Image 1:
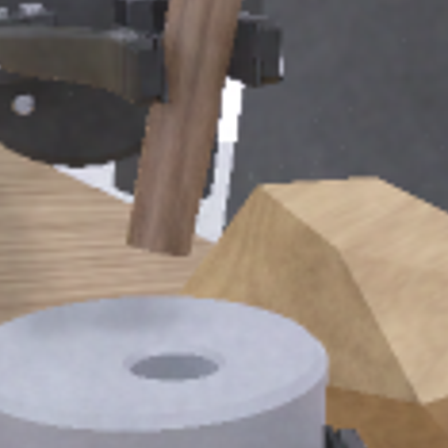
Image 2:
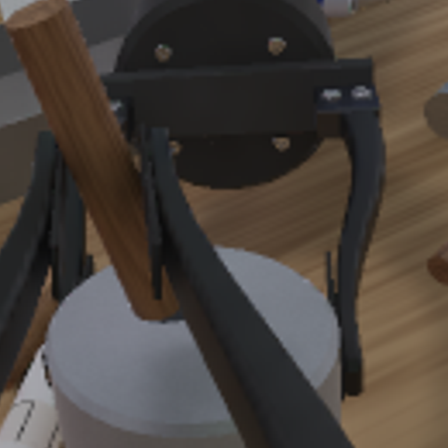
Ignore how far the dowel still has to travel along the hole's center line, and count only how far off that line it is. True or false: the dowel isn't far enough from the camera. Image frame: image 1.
False
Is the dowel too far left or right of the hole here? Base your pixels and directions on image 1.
left
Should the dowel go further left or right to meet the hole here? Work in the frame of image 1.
right
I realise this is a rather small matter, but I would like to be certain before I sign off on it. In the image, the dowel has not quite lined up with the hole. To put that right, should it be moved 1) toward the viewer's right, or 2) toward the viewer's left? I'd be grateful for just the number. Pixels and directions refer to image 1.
1
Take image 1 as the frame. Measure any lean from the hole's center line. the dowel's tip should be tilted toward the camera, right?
no
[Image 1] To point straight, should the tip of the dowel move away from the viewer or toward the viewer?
away
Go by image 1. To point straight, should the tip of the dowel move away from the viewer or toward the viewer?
away
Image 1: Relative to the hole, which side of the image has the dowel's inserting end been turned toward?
Left
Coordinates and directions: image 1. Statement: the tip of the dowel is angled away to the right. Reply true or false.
false
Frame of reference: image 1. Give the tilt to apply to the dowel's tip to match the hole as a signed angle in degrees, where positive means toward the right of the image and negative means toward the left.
+12°
